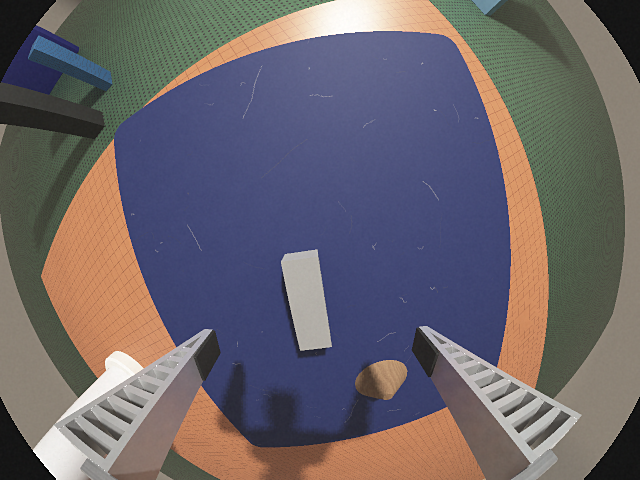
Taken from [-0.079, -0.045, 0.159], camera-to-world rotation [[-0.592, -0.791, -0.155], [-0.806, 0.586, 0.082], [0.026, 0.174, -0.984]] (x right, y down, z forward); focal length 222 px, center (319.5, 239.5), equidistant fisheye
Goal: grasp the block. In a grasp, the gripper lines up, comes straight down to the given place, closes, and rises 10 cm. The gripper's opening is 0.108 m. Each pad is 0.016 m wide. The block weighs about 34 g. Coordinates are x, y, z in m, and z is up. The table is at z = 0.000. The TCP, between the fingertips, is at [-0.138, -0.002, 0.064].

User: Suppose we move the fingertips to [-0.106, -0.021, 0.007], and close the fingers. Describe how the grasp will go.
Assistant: It's held firmly, and lifts cleanly.

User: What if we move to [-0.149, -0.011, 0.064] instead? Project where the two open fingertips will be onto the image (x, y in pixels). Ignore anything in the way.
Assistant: [241, 349] and [432, 340]

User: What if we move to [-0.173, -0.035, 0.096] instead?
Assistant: [299, 404] and [501, 365]

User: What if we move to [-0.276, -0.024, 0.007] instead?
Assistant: [362, 386] and [456, 368]

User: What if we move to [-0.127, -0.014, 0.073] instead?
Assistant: [212, 325] and [431, 321]

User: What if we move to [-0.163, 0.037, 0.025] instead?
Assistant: [227, 355] and [364, 357]

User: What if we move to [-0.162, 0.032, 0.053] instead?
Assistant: [218, 374] and [377, 377]

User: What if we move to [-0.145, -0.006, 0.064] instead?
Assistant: [230, 347] and [423, 341]

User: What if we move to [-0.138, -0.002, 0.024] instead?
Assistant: [239, 309] and [391, 307]
